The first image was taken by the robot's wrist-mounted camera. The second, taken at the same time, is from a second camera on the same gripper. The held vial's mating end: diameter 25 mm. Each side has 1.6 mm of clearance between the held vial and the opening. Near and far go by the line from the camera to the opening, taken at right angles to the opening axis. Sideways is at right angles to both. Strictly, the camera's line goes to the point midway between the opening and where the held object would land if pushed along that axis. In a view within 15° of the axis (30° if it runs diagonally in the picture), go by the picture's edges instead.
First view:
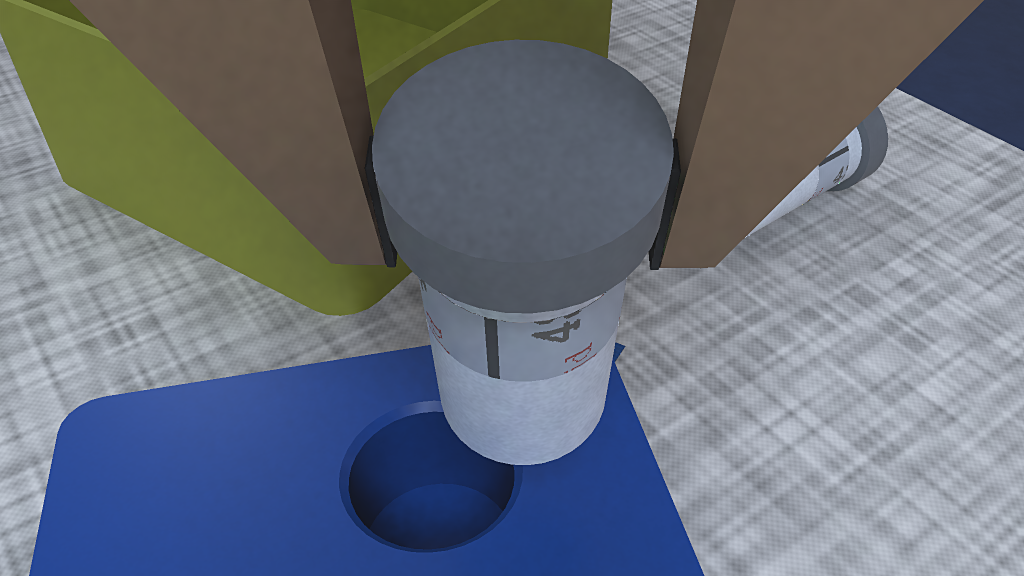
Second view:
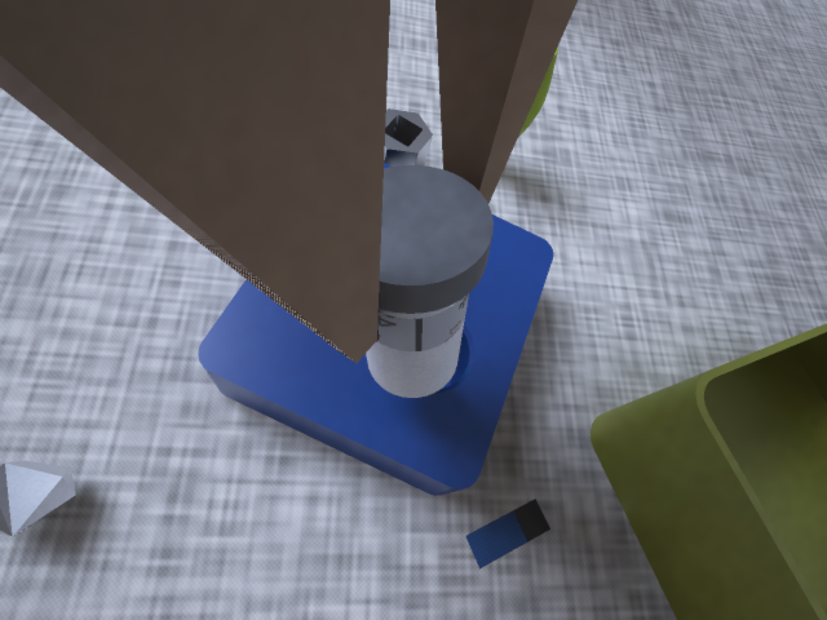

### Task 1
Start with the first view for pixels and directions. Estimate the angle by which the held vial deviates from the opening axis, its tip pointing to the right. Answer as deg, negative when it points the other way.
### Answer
2
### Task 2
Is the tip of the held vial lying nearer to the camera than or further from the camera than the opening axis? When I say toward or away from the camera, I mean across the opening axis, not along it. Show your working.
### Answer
The first view: tip at [523, 390], opening at [431, 470]
The second view: tip at [412, 357], opening at [430, 347]
Let g be the gap along the axis, d the offset away from the first view's camera, and s the offset to the right in the first view
s ≈ 15.2 mm
In the first view it looks 10.2 mm out along the axis: 0.59 g + 0.8 d - 0.07 s = 10.2
In the second view it looks -2.6 mm across the axis (right is positive): 1.0 d - 0.02 s = -2.6
Solving: g = 22.2 mm, d = -2.3 mm
Final answer: Nearer
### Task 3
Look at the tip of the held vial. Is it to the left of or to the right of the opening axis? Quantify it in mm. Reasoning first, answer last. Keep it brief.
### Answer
Tip at [523, 390], opening at [431, 470]
Gap along the axis ≈ 22.3 mm
Pushed straight in, it lands at [521, 477]
Its miss has a component of 90.0 px to the right
Scale that way ≈ 5.9 px/mm
Offset = 90.0 / 5.9 = 15.3 mm
Final answer: 15.3 mm right
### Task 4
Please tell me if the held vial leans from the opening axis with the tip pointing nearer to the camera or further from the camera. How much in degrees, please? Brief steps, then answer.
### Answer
If it were straight, the held vial would be seen about 41° from end-on
It's seen about 27° from end-on
Its upper end leans 41 - 27 = 14° nearer to the camera, so its tip points further from the camera
Final answer: 14° further
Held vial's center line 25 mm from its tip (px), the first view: [523, 300]
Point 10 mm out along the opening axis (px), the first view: [427, 434]
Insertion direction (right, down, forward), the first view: [-0.01, 0.73, 0.68]
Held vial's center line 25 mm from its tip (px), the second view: [412, 307]
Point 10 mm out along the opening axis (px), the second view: [436, 336]
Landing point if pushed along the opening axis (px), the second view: [399, 379]
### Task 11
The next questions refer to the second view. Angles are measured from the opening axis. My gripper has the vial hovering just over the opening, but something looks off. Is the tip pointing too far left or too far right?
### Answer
Too far right.
